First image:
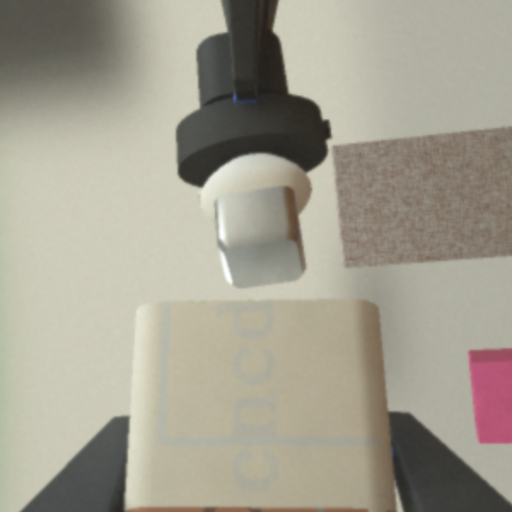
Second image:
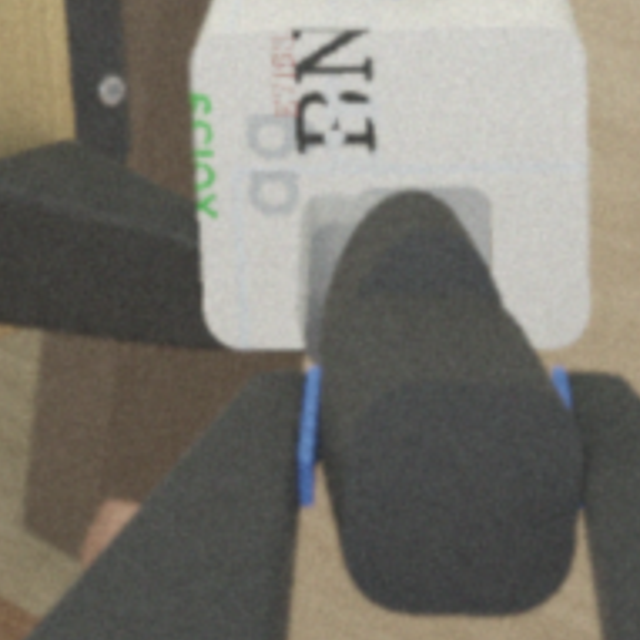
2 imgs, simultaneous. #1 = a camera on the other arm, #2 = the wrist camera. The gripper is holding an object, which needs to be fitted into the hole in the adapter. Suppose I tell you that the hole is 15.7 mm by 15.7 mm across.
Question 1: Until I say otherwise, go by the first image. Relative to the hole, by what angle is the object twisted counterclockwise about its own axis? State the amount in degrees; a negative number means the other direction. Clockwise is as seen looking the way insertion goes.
-6
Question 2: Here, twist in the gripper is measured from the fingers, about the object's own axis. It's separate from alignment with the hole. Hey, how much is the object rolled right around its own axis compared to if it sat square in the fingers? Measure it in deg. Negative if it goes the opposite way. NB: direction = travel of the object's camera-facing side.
-5
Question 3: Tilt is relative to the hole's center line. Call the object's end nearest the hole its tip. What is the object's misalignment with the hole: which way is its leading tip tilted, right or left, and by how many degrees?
Right, 4 degrees
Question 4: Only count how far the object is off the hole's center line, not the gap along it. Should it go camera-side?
No.
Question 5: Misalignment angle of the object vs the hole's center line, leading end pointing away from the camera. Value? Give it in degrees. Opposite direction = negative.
-9
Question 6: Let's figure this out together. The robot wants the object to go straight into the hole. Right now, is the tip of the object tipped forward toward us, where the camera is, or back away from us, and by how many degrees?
Forward toward us, 9 degrees.
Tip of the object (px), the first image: (263,264)
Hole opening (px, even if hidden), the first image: (300,360)
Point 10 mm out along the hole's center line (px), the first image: (298,309)
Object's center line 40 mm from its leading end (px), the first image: (246,113)
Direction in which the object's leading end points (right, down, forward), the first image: [0.03, 0.75, -0.67]
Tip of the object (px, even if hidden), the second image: (367,258)
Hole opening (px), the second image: (423,250)
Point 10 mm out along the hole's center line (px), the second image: (424,287)
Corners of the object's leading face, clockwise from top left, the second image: (309,195), (433,200), (425,321), (301,317)
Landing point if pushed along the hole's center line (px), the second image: (370,200)
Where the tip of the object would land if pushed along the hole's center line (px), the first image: (265,348)
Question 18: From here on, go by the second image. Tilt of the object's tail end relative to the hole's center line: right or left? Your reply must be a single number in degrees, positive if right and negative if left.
9
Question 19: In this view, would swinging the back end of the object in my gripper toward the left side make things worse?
No
